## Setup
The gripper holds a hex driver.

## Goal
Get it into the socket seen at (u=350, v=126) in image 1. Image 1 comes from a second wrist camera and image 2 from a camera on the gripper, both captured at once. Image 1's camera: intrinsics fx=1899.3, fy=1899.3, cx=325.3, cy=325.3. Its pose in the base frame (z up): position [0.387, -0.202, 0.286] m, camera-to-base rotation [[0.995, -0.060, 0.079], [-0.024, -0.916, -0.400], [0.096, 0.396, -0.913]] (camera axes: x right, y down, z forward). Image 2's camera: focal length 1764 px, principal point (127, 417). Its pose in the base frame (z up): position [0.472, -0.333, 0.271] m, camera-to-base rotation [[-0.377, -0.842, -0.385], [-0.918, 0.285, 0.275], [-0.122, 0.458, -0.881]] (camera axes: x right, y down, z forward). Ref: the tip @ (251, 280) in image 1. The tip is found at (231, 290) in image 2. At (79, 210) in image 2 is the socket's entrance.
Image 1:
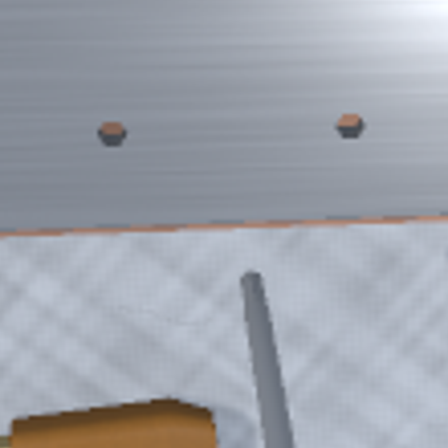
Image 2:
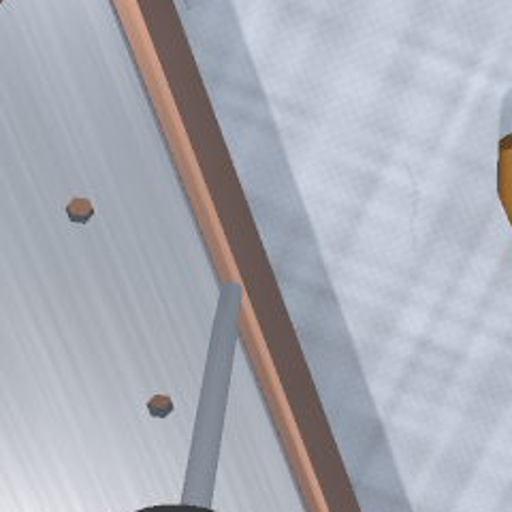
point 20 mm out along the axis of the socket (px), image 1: (369, 203)
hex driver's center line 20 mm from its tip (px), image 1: (263, 348)
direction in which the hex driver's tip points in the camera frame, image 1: [-0.10, -0.40, 0.91]
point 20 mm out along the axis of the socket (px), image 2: (78, 263)
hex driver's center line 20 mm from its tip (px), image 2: (219, 359)
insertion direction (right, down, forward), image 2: [-0.02, -0.41, 0.91]
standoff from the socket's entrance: 11.1 mm
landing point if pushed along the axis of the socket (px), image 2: (225, 260)
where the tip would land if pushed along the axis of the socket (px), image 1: (246, 236)
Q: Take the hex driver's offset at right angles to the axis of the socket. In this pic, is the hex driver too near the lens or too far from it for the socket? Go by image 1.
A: Too far
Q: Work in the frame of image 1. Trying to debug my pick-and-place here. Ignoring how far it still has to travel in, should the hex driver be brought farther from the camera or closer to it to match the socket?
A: Closer
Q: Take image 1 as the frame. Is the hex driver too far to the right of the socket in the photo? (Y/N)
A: N
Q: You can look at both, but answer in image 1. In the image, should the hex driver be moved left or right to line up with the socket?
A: Right
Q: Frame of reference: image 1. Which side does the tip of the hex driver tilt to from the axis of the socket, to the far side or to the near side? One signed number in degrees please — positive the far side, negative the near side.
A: 8
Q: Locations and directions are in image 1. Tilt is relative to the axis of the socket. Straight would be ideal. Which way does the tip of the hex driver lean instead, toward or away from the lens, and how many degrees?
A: Away from the lens, 8°
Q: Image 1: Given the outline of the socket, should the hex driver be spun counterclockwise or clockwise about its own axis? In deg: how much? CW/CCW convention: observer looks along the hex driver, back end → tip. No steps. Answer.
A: 22 degrees counterclockwise
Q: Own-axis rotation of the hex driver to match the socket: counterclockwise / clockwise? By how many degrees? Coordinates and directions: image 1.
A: 22 degrees counterclockwise
